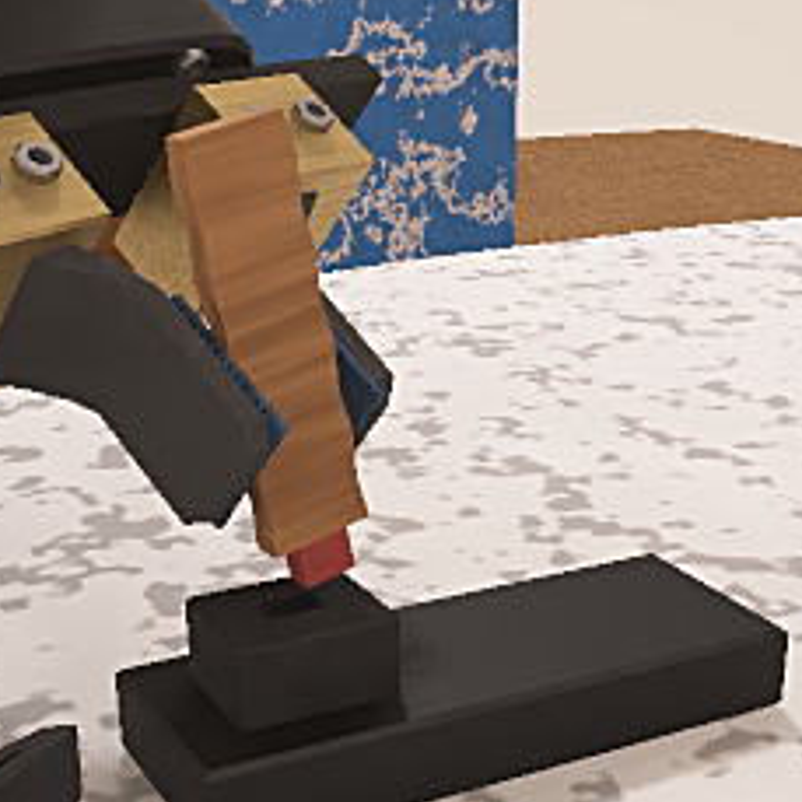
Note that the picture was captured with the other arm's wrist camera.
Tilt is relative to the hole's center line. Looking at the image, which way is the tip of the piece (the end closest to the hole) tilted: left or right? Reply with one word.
right
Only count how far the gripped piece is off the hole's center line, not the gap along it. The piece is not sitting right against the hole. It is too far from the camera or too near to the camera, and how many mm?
Too far from the camera, by 1.7 mm.
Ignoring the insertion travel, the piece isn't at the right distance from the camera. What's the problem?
It's too far from the camera.
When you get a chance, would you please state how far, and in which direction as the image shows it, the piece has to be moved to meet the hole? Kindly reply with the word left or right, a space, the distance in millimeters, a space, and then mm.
left 3.7 mm
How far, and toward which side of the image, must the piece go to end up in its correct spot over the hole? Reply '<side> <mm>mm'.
left 3.7mm
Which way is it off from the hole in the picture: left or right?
Right
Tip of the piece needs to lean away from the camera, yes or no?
No
